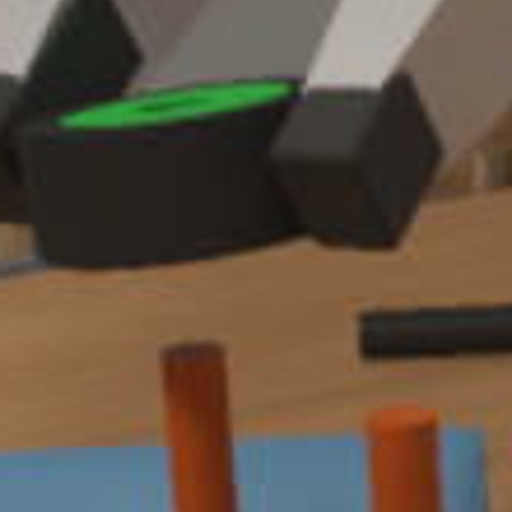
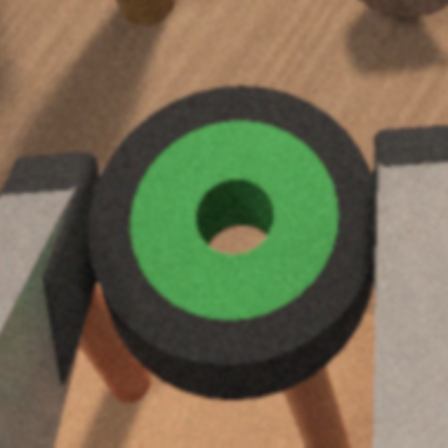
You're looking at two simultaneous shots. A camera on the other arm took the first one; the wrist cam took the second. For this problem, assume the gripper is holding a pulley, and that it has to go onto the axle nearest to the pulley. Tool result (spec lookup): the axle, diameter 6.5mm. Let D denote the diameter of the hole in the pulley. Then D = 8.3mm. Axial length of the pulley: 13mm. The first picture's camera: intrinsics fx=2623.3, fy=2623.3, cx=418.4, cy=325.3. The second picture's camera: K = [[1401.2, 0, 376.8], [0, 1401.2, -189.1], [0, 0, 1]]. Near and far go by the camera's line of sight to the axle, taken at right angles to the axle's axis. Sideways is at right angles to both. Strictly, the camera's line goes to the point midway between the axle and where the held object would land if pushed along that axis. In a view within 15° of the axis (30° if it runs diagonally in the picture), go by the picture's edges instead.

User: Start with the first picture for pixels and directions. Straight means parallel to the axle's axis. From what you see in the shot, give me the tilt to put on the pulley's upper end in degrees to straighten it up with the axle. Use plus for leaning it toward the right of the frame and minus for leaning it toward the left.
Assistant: 4°
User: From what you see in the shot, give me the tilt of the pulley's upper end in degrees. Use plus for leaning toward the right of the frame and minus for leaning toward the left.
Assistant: -4°
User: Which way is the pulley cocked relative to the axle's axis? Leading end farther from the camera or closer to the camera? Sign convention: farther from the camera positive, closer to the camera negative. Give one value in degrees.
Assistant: -3
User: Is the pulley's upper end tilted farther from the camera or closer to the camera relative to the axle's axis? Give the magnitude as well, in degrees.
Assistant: farther, 3 degrees
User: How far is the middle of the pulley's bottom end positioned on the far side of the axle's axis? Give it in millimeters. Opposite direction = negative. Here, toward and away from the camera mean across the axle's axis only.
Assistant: -4
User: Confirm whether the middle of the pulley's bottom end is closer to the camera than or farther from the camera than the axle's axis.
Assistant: closer
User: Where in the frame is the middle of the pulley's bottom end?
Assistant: [196, 236]
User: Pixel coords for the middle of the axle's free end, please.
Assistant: [192, 350]
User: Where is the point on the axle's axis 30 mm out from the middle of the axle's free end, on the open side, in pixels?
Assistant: [167, 49]
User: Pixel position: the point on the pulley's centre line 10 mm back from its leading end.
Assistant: [180, 134]
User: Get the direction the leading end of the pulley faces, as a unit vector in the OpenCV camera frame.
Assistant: [0.14, 0.97, 0.20]
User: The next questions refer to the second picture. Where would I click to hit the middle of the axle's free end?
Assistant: [284, 320]
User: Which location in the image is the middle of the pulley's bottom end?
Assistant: [240, 261]
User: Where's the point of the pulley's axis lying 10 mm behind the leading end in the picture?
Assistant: [236, 226]
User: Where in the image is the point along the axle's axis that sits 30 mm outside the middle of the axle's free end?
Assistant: [249, 219]
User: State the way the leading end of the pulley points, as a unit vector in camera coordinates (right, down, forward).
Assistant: [-0.03, 0.63, 0.78]
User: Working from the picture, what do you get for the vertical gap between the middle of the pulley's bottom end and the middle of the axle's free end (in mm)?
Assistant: 12 mm
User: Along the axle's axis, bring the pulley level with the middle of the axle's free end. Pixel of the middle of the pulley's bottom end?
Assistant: [255, 300]
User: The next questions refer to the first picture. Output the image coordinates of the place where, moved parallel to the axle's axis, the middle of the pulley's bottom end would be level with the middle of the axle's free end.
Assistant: [207, 360]
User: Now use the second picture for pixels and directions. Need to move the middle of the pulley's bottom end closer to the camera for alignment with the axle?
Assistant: yes
